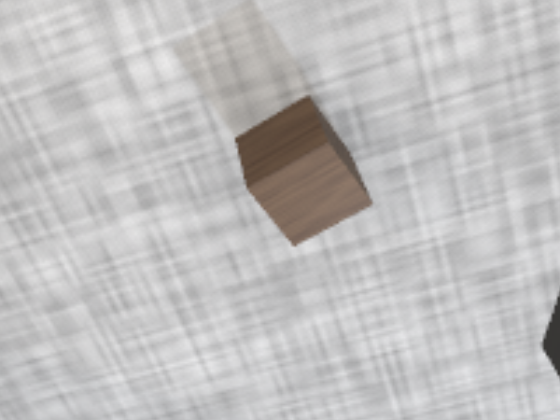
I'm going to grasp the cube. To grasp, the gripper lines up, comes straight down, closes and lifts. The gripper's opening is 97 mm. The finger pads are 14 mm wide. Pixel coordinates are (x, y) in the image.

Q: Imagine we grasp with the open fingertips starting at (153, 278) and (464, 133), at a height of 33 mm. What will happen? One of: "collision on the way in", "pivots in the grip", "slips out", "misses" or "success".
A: misses
